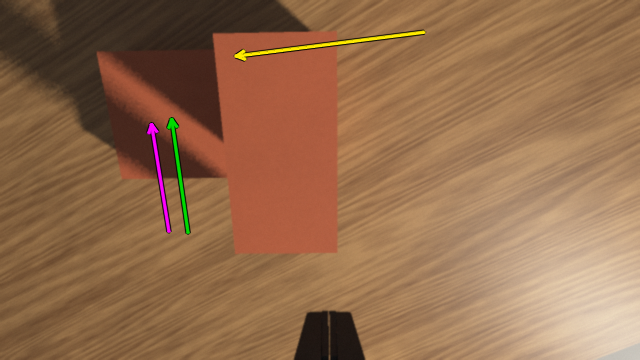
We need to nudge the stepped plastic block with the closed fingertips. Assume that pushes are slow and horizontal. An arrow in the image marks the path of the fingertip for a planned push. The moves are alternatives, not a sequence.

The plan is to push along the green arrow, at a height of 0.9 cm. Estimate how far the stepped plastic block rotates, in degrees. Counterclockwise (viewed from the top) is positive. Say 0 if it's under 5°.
-28

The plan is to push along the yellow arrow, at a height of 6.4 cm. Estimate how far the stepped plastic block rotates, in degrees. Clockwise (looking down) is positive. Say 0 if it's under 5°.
-27
